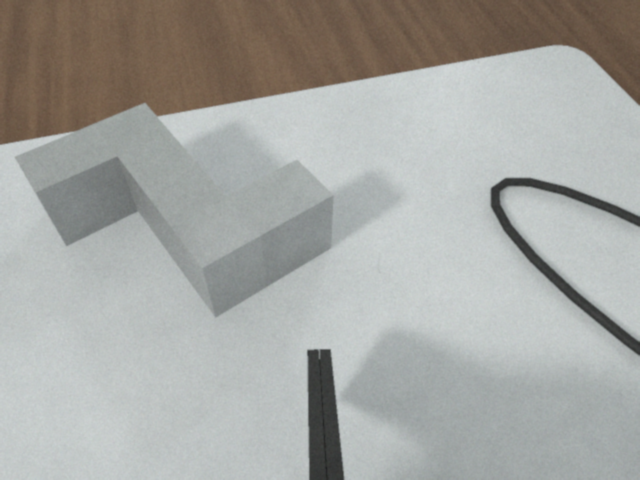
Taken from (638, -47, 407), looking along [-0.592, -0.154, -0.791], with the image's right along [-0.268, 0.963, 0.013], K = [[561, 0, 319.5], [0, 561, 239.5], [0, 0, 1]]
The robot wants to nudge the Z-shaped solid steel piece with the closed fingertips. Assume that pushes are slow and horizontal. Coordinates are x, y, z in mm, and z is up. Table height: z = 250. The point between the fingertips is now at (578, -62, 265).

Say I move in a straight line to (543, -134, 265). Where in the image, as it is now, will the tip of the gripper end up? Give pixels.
(134, 225)

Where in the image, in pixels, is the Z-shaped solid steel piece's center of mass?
(178, 204)

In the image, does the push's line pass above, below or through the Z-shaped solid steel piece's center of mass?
Below it

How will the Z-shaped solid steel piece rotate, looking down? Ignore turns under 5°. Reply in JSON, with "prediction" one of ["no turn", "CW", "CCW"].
{"prediction": "CW"}

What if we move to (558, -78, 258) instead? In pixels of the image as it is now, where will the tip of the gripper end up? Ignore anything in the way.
(287, 316)
